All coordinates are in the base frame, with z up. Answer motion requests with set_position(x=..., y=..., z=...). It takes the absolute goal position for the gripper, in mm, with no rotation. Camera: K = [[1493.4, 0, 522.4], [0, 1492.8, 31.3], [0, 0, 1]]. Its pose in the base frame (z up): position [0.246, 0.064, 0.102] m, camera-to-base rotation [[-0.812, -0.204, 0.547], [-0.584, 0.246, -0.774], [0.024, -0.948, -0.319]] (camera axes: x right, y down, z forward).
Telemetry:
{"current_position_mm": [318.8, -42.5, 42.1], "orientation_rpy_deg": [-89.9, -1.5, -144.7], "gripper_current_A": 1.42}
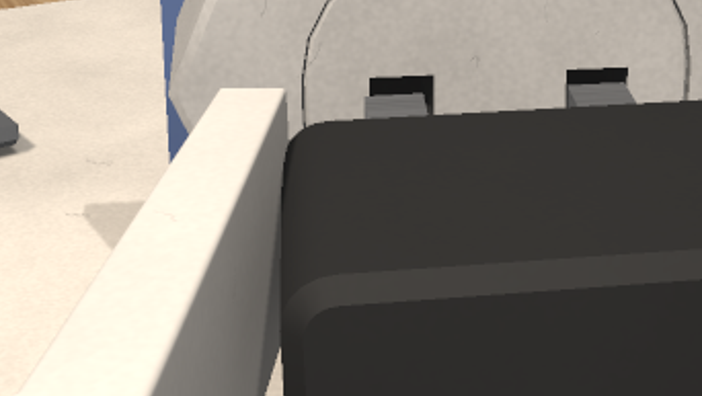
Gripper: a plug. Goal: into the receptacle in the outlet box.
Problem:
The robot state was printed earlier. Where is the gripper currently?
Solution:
[318.8, -42.5, 42.1]
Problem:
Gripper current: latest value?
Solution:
1.42 A
